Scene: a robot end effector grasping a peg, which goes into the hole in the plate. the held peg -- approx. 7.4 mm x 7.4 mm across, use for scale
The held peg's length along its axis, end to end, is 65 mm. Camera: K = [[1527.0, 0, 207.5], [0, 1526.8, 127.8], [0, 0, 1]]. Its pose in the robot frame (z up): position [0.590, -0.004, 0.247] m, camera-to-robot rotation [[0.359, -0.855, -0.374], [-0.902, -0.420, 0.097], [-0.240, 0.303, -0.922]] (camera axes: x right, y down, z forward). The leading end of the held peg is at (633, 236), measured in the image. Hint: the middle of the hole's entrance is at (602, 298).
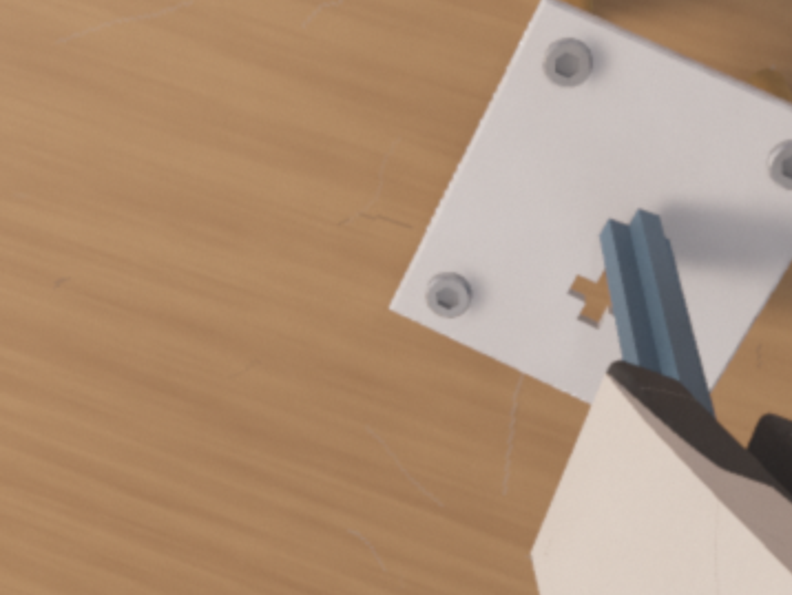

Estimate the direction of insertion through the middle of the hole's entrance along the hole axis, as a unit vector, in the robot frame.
[0.00, 0.00, -1.00]
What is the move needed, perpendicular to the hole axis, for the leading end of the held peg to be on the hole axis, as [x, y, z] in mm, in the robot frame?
[-9.2, -0.6, 0.0]
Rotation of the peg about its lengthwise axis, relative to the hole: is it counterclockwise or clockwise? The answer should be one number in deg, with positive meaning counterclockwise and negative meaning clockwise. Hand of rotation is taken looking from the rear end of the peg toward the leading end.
1
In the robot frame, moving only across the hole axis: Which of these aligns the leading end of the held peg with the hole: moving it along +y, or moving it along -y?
-y
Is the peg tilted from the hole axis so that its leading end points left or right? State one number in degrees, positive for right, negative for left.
-6
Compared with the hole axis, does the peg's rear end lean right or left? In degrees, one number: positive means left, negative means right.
-6
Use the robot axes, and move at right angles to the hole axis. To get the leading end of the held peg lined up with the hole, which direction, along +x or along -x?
-x
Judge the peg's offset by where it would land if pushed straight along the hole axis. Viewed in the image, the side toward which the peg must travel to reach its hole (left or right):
Left
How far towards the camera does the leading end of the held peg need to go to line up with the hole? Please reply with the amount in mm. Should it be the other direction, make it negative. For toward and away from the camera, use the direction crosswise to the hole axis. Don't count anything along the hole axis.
-8.4
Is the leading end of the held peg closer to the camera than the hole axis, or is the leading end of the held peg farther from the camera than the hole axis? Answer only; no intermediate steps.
closer
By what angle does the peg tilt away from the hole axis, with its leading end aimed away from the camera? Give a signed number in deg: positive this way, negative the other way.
-11
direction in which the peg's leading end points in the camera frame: [0.12, -0.47, 0.87]
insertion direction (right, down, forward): [0.24, -0.30, 0.92]
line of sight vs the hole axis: 24°
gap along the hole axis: 1.8 mm
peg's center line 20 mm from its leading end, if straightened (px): (637, 308)
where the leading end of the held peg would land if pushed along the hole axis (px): (633, 230)
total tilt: 12°
